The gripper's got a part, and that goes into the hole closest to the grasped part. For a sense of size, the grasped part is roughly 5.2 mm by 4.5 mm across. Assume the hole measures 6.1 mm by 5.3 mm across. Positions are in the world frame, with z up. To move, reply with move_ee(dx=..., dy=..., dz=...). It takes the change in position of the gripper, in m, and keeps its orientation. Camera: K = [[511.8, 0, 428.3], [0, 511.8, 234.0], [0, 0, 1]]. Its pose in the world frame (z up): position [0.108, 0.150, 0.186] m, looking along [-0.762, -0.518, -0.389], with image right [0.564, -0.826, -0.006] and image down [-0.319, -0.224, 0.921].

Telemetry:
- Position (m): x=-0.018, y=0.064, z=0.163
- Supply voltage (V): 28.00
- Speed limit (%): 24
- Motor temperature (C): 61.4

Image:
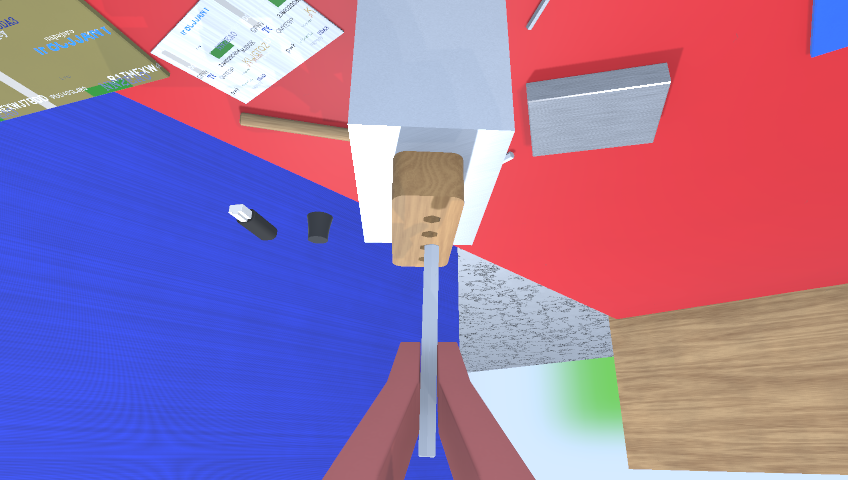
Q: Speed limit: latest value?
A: 24%
